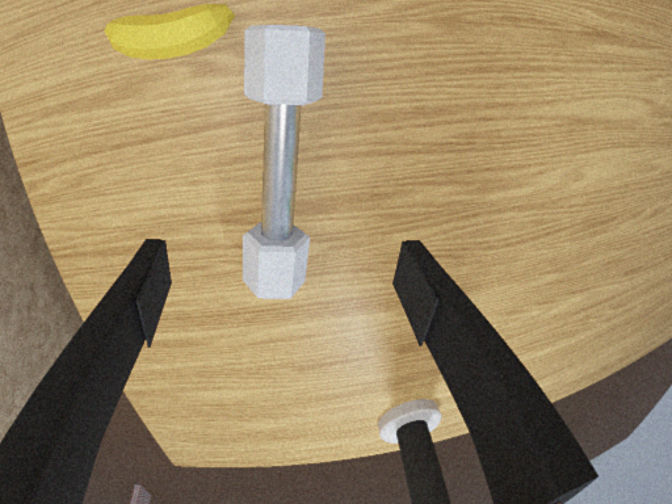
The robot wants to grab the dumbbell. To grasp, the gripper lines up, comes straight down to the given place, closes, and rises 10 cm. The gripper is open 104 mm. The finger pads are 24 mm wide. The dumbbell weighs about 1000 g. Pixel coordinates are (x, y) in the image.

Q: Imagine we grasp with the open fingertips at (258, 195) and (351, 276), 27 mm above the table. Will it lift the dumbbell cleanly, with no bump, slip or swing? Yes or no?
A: No
